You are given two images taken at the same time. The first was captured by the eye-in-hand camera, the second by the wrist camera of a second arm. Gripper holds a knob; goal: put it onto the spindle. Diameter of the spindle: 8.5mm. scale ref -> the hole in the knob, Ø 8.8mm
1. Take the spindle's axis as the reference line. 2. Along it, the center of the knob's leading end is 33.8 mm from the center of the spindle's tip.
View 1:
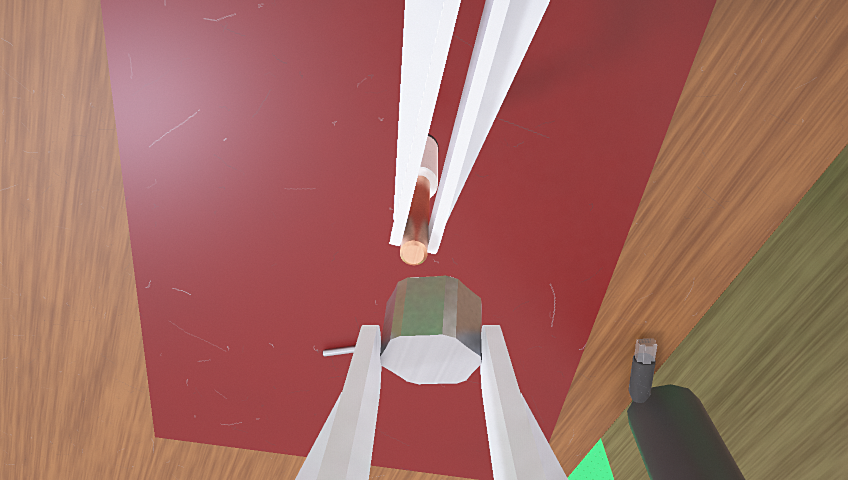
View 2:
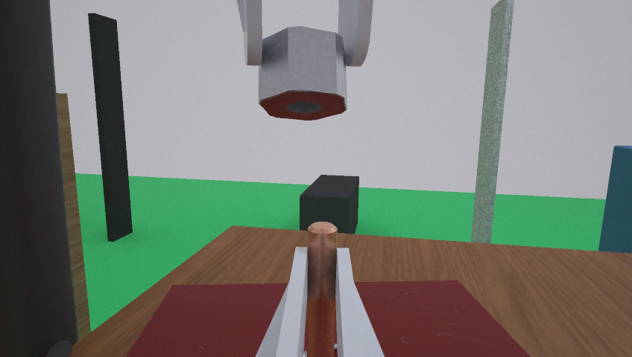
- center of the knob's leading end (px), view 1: [434, 302]
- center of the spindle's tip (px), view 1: [413, 254]
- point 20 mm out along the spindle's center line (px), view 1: [410, 289]
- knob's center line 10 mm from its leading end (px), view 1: [431, 338]
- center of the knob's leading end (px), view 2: [304, 107]
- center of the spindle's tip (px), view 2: [322, 225]
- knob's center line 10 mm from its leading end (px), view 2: [303, 70]
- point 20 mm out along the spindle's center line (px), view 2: [323, 157]
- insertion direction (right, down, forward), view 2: [-0.01, 0.98, 0.22]
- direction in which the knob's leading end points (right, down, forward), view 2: [0.02, 0.99, -0.16]
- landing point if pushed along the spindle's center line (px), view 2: [303, 232]
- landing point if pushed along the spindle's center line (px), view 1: [435, 241]
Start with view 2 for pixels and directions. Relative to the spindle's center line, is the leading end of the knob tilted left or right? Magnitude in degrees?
right, 2°
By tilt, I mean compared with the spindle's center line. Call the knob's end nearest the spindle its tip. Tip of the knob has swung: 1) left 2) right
2
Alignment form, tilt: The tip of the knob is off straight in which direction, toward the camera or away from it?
The tip is off straight by 22° toward the camera.
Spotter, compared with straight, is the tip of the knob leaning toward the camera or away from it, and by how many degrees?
Toward the camera, 22°
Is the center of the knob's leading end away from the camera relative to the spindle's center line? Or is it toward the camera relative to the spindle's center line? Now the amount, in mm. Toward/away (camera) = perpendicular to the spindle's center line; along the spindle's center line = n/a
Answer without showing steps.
toward, 6 mm
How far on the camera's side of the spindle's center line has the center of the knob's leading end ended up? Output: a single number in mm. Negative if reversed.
6
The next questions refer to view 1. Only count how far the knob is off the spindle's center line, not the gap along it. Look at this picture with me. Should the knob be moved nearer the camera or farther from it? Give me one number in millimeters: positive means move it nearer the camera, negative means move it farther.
-5 mm
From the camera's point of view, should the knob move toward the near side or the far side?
Toward the far side.
